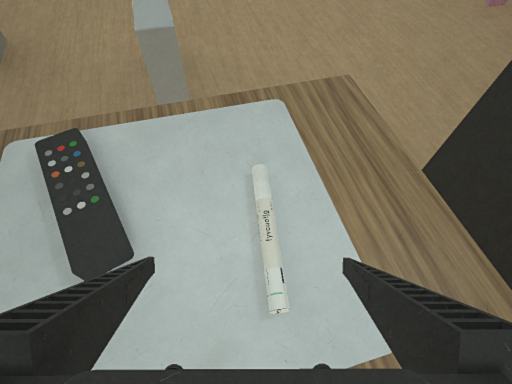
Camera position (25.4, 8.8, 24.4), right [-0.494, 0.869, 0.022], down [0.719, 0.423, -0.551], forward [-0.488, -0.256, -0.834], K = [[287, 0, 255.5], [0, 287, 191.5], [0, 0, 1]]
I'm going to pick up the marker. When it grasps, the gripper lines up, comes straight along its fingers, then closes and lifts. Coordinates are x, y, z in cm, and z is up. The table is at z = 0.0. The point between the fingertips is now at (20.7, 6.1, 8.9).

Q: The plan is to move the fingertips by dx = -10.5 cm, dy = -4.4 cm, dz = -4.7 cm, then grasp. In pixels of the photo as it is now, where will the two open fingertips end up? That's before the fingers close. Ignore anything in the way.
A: (208, 159) and (322, 161)

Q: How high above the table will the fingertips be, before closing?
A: 4.3 cm

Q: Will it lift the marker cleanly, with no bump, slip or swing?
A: No.

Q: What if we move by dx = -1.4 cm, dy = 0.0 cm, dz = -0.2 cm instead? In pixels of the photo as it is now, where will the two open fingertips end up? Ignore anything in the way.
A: (171, 245) and (349, 246)

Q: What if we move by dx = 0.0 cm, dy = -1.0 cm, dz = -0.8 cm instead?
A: (144, 260) and (321, 261)

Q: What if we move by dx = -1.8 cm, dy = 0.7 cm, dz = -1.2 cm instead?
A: (189, 252) and (358, 253)

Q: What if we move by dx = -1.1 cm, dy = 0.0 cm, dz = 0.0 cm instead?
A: (168, 247) and (349, 248)
